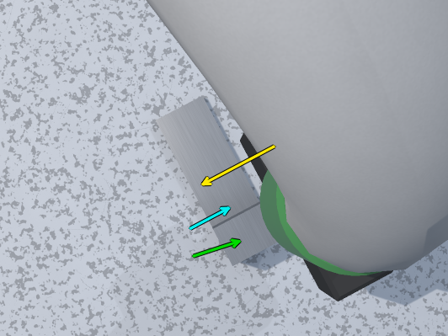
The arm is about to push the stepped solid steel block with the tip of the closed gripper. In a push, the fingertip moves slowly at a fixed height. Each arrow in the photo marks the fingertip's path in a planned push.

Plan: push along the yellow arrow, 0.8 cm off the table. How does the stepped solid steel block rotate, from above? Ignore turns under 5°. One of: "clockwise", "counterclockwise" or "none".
counterclockwise
